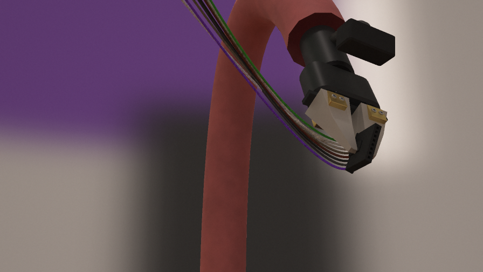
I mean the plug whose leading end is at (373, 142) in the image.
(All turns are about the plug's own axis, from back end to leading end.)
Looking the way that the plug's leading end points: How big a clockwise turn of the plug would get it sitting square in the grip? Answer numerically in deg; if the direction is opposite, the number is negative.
+14
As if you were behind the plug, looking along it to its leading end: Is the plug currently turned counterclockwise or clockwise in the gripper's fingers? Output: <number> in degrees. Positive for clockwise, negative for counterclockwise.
-14
